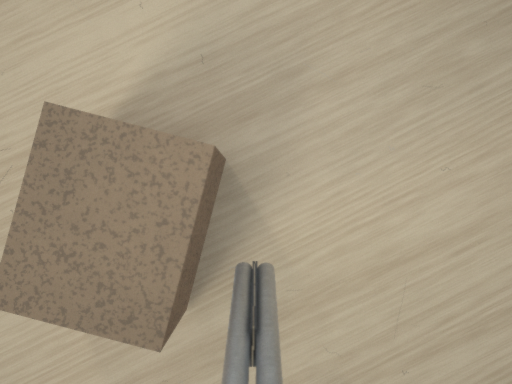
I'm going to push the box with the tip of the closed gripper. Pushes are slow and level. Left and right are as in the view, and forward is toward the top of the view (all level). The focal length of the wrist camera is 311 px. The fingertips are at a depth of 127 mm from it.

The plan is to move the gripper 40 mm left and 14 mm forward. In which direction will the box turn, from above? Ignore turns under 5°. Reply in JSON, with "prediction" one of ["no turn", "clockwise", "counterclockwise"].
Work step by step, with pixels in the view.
The push goes from (254, 277) to (157, 243).
In the view, it goes mostly left.
The center of mass is at (126, 221). Projected to the push's height, it's at (108, 224).
The push's line passes through the center of mass.
Pushing left, through the center of mass, slides it with almost no turn.
Answer: {"prediction": "no turn"}

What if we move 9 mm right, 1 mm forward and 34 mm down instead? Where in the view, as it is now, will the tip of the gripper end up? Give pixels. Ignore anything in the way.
(272, 258)

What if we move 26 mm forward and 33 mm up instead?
(254, 221)

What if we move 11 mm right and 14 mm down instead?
(279, 269)

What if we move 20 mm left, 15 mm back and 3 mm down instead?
(206, 311)

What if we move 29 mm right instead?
(326, 277)

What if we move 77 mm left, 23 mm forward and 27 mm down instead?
(99, 216)
